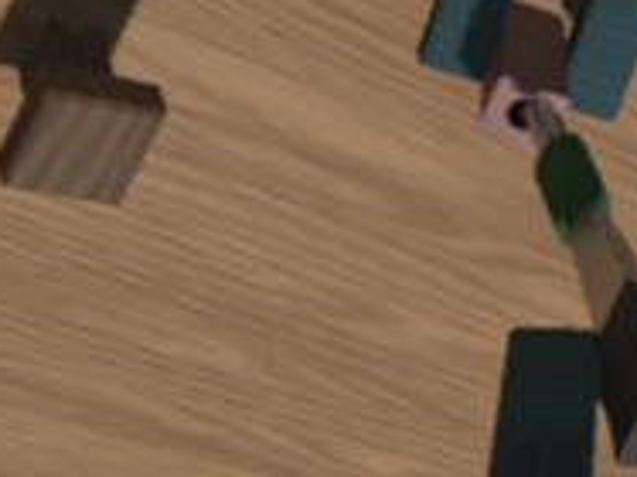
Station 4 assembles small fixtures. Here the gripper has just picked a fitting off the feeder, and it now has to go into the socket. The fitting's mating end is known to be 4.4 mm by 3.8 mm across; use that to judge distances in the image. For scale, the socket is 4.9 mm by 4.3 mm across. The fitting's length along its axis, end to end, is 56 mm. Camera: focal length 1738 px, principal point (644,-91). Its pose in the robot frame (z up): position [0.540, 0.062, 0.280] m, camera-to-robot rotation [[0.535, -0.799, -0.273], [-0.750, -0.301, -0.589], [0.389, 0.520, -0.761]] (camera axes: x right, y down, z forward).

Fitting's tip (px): (538,111)
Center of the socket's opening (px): (524,114)
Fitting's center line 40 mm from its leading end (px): (626,316)
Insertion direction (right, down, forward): [-0.07, -0.36, 0.93]
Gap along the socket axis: 4 mm
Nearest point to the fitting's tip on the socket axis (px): (524,129)
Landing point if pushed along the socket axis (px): (537,96)

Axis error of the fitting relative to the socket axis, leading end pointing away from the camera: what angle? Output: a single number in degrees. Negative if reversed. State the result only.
-2

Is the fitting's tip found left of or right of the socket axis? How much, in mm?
Right, 2 mm

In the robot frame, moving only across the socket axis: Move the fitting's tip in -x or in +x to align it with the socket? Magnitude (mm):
-x, 3 mm

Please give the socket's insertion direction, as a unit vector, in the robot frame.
[0.00, -0.39, -0.92]

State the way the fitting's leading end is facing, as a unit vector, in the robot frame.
[-0.07, -0.20, -0.98]
